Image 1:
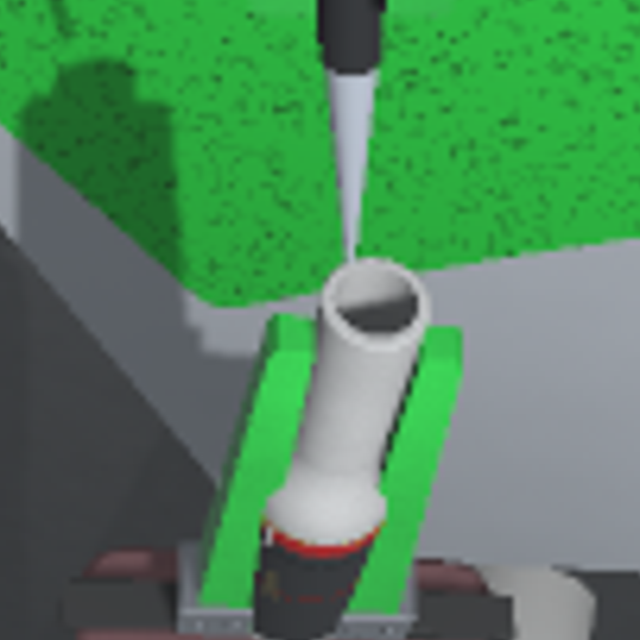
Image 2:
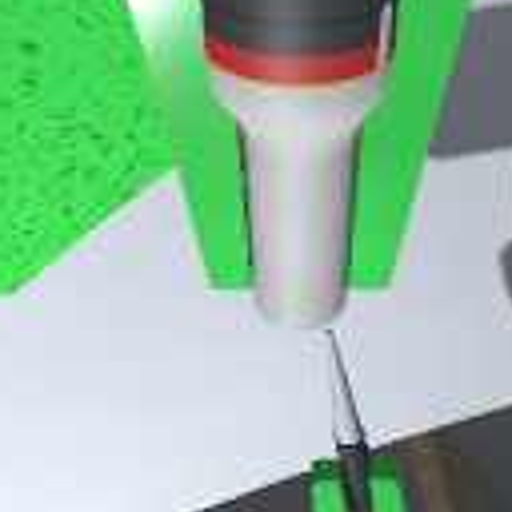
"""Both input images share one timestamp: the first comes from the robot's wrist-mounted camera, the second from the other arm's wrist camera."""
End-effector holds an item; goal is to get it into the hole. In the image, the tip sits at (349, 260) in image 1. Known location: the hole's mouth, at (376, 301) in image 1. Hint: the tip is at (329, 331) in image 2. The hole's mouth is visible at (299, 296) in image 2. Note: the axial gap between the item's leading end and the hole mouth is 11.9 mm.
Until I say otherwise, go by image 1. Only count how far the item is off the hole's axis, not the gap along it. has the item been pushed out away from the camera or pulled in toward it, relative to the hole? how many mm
pulled in toward the camera, 1.8 mm
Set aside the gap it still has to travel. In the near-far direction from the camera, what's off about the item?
It's too near the camera.
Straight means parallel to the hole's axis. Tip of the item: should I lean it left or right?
Left.
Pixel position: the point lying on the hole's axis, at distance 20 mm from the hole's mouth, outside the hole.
(397, 230)
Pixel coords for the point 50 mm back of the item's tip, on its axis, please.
(351, 40)
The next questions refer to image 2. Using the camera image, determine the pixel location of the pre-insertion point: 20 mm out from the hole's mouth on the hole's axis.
(299, 350)
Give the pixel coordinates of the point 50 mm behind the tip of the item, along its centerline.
(350, 439)
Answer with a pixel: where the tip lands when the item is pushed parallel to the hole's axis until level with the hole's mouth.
(330, 298)
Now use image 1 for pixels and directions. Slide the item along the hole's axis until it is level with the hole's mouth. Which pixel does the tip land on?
(339, 301)
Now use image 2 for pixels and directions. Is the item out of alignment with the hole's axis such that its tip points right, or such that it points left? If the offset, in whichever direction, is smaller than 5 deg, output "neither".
Left
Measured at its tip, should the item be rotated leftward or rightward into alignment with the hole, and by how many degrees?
Rightward, 7°
